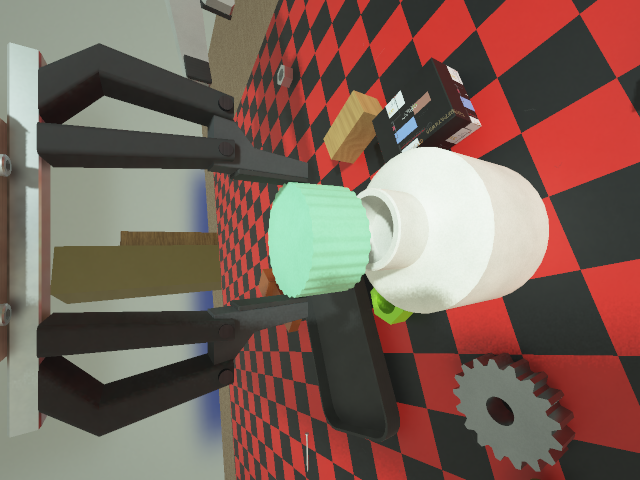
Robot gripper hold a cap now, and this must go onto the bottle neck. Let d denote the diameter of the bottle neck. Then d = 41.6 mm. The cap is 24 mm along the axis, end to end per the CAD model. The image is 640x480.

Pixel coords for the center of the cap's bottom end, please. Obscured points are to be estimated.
(337, 238)
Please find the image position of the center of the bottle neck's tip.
(367, 229)
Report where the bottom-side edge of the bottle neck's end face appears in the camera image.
(367, 269)
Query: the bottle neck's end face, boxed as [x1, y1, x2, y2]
[343, 189, 398, 269]
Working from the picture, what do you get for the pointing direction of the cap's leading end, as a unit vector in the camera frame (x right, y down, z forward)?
[0.87, -0.02, 0.49]
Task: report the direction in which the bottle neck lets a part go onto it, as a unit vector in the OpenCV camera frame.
[0.85, 0.00, 0.53]
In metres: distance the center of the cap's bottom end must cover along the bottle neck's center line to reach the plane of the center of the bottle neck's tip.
0.0217 m
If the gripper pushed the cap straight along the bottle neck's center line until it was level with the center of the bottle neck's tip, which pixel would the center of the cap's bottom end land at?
(373, 238)
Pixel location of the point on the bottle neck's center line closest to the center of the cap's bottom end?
(332, 228)
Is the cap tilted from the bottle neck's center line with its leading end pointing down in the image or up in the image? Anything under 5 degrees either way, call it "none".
none
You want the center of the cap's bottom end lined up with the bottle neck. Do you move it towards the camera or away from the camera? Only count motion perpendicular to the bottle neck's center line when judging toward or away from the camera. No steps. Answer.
Away
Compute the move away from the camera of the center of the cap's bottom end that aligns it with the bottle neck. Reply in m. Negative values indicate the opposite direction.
+0.0043
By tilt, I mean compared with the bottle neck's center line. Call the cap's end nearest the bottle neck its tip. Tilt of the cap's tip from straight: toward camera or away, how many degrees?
Toward, 2.7°
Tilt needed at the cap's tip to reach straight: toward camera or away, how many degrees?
Away, 2.7°
